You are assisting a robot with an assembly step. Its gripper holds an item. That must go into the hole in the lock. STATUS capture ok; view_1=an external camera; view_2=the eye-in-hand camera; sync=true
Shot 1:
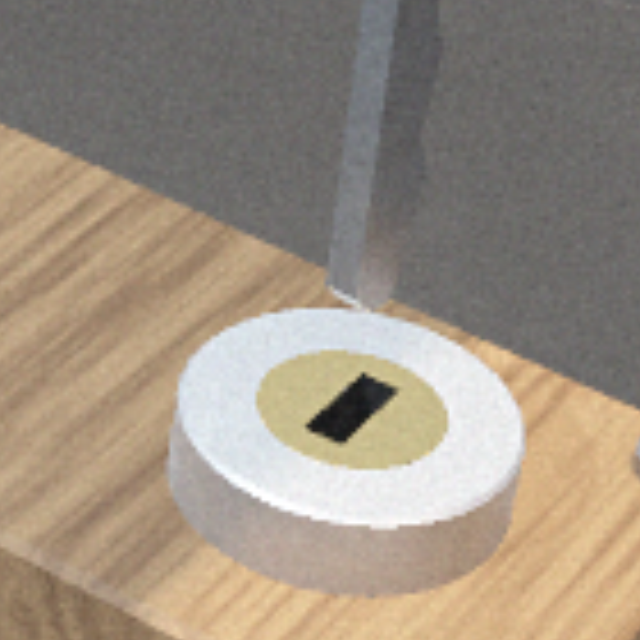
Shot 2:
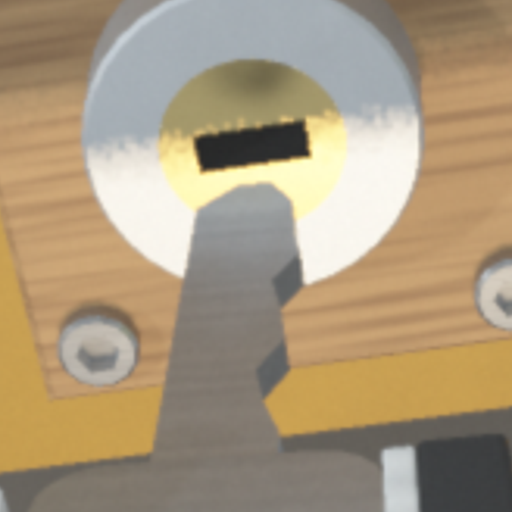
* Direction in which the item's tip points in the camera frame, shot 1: [-0.01, 0.78, 0.62]
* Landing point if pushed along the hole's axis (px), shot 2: [259, 136]
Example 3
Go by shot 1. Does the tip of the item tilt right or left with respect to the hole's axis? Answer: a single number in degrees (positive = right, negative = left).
1
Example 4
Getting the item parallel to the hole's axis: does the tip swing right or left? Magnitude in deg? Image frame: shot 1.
Left, 1°
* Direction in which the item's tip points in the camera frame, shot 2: [0.09, -0.66, 0.75]
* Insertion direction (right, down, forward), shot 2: [0.03, -0.65, 0.76]
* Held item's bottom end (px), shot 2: [257, 198]
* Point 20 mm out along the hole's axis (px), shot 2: [246, 289]
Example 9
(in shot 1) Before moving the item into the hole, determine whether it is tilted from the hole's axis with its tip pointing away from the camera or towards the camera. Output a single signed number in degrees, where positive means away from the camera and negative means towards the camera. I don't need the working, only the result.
3
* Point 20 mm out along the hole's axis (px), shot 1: [392, 177]
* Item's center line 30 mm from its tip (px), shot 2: [221, 445]
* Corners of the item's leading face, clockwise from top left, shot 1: [341, 299], [359, 284], [390, 298], [372, 314]
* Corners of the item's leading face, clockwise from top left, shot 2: [238, 183], [271, 180], [276, 212], [243, 215]
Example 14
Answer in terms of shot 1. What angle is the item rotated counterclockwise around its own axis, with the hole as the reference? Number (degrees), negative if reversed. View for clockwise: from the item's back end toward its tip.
-2
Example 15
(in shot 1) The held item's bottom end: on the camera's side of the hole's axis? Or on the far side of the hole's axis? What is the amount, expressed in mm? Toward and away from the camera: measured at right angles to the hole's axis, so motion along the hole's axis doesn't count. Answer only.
Far side, 0.9 mm
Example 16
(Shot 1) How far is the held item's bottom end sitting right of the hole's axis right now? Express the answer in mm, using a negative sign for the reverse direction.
-0.4
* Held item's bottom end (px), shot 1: [365, 299]
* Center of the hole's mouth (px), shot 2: [252, 146]
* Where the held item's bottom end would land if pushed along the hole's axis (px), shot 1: [348, 401]
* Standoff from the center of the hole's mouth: 9.0 mm
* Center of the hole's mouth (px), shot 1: [351, 409]
